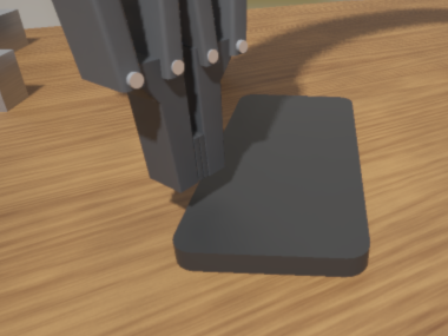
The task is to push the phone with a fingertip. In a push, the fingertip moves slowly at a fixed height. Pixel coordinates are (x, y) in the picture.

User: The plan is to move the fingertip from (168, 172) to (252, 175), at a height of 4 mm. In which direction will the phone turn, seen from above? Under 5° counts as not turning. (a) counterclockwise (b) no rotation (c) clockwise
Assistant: a
